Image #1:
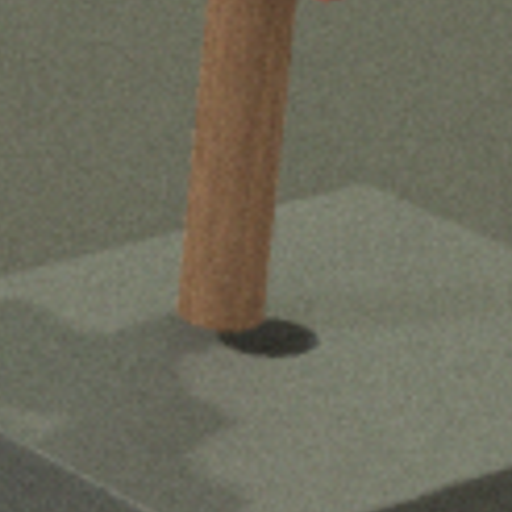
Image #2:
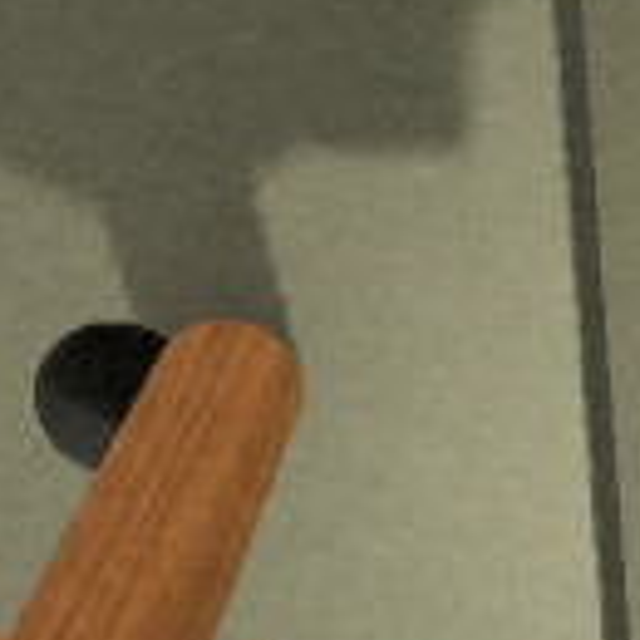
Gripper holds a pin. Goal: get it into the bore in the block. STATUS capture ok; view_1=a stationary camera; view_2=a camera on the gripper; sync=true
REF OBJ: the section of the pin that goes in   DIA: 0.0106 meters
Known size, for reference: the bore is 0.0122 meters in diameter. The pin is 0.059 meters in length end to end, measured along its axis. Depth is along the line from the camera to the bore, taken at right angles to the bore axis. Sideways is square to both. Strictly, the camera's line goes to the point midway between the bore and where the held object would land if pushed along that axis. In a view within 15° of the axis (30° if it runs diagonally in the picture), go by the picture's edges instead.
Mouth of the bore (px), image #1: [268, 337]
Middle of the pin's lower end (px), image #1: [220, 314]
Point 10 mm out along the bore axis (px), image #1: [273, 260]
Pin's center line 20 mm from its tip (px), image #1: [235, 159]
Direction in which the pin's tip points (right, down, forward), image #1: [-0.08, 0.94, 0.32]
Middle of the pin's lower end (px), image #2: [229, 388]
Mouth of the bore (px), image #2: [119, 401]
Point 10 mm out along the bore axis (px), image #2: [83, 460]
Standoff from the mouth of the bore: 0.4 mm
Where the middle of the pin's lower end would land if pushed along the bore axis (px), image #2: [230, 386]
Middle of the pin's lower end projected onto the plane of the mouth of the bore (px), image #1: [219, 317]
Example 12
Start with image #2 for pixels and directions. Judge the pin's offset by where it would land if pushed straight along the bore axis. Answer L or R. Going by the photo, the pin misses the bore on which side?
R
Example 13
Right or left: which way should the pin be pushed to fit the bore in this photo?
It should be pushed to the left.
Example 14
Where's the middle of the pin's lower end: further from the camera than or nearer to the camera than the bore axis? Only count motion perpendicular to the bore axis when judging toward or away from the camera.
Nearer
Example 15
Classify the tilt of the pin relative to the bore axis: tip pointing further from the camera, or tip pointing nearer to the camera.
Nearer
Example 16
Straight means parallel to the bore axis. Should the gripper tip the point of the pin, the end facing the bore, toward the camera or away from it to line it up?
Away from it
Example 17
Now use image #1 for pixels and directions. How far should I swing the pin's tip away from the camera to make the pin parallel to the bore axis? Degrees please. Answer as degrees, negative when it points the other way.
1
